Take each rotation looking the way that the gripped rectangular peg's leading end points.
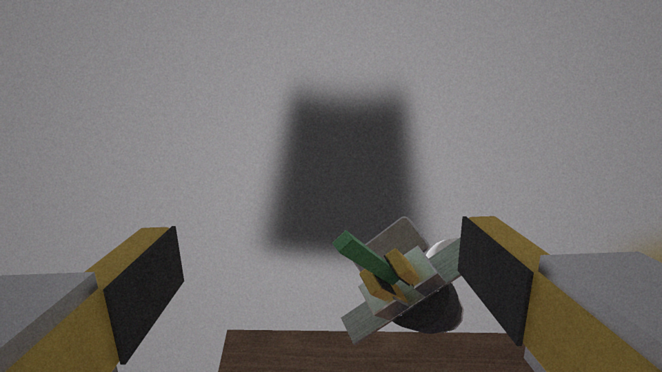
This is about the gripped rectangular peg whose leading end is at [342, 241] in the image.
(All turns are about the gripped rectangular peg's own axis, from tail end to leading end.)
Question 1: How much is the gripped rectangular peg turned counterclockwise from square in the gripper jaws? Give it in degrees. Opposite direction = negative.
-9

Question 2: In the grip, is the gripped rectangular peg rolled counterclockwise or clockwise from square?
clockwise
